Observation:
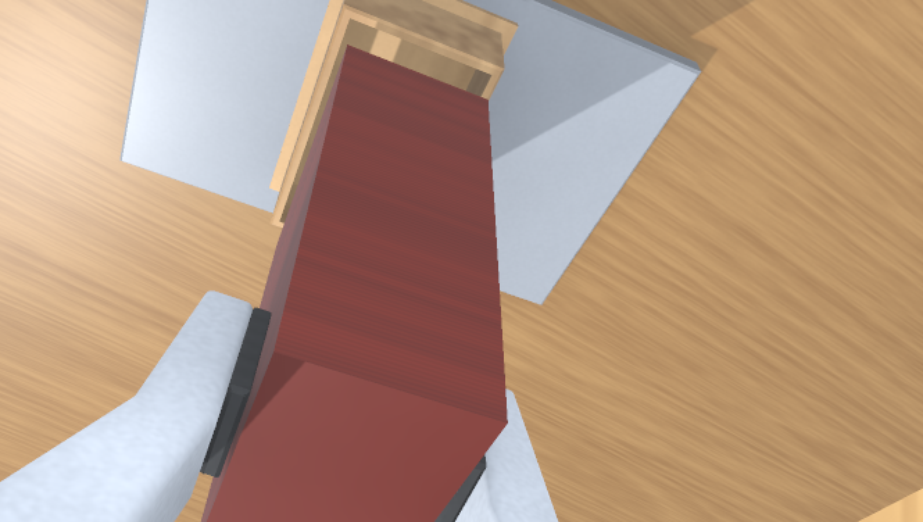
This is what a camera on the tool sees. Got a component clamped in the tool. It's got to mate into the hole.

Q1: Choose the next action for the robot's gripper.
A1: It's lined up and straight, so guide it straight in.
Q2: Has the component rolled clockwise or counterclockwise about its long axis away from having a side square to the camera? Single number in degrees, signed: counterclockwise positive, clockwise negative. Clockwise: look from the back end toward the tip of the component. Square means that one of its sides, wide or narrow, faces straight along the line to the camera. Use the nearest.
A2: -13.0
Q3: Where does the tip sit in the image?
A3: (373, 178)
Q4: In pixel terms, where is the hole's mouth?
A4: (377, 154)
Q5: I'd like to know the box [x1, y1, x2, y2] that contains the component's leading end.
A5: [276, 44, 488, 284]
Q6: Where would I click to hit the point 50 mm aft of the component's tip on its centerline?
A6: (339, 423)
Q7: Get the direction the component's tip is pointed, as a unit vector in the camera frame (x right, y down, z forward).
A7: [0.06, -0.68, 0.73]
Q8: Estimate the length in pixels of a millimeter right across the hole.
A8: 6.2
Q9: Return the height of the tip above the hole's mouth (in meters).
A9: 0.008 m
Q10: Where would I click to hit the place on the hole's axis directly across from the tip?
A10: (373, 179)
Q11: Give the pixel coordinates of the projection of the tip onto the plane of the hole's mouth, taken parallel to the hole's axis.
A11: (377, 153)
